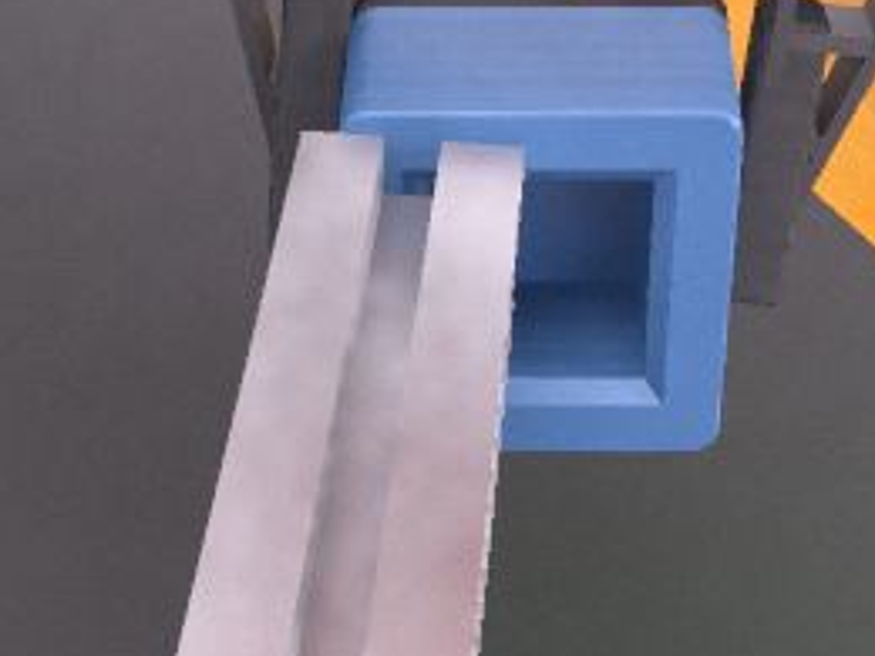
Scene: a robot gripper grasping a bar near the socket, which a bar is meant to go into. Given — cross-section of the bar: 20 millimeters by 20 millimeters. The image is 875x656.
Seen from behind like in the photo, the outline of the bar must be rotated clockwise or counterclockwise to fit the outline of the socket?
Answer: counterclockwise
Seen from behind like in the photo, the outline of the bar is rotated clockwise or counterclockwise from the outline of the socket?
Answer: clockwise
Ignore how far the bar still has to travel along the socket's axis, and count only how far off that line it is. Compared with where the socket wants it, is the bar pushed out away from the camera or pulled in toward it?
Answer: Pulled in
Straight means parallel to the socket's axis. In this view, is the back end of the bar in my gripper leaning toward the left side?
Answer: Yes
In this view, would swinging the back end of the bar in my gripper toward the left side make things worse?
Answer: Yes
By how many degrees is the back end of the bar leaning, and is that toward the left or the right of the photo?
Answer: 3°, toward the left.
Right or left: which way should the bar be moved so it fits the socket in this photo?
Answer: right
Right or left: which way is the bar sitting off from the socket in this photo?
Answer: left
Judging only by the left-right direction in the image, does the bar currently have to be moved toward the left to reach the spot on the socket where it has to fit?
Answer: No
